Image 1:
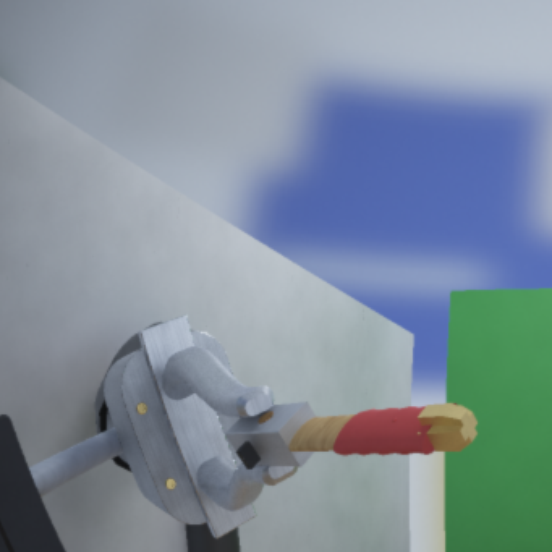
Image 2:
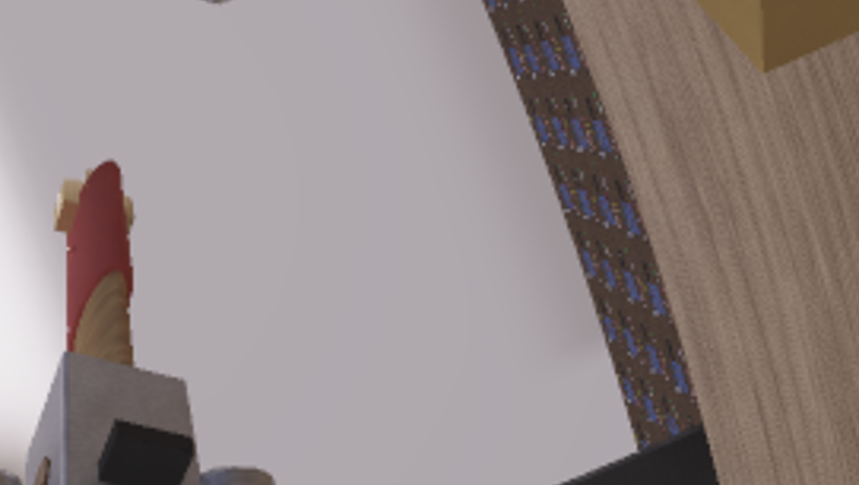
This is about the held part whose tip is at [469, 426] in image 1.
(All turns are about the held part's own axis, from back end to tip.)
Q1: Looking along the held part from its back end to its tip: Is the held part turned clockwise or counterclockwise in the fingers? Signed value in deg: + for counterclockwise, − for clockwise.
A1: -16

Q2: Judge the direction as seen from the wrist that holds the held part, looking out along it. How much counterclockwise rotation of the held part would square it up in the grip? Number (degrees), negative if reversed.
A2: 16

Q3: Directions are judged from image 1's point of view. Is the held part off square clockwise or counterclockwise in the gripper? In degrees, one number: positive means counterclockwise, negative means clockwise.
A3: 16
